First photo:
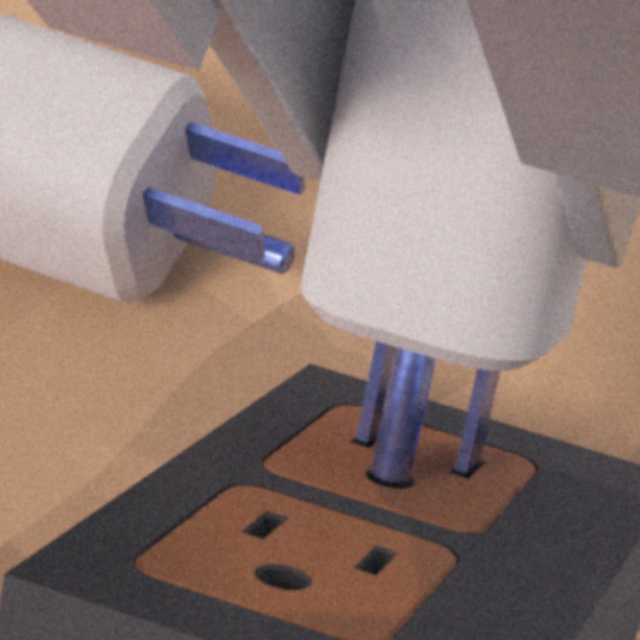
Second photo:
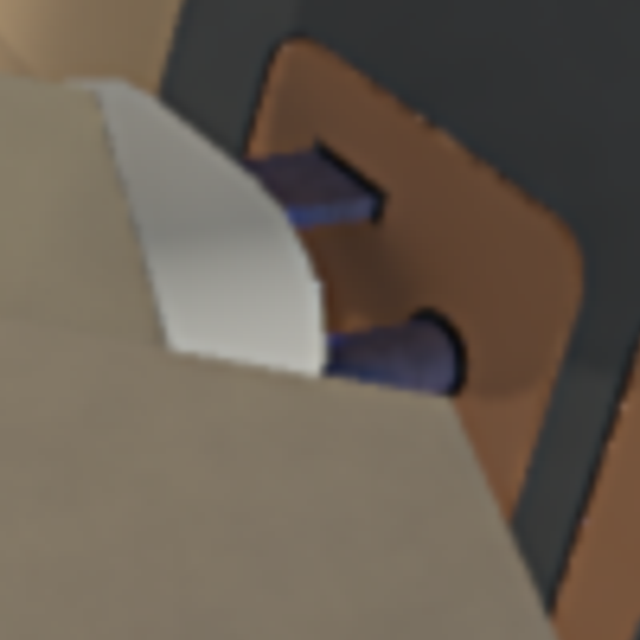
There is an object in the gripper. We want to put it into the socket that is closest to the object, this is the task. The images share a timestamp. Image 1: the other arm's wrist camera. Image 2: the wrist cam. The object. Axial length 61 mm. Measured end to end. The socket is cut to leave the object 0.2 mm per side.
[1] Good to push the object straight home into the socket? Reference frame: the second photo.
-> Yes. It's lined up and straight, so push it straight in.
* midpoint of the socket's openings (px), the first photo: (405, 464)
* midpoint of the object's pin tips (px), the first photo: (405, 462)
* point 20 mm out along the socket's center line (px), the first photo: (439, 306)
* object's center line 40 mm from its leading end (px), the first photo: (475, 137)
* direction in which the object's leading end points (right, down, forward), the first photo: [-0.23, 0.91, 0.35]
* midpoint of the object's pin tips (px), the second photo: (372, 306)
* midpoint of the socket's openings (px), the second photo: (373, 305)
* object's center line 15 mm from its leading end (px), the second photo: (201, 334)
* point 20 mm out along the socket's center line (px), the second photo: (142, 341)
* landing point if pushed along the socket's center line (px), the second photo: (374, 306)
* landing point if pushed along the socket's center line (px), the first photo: (404, 464)
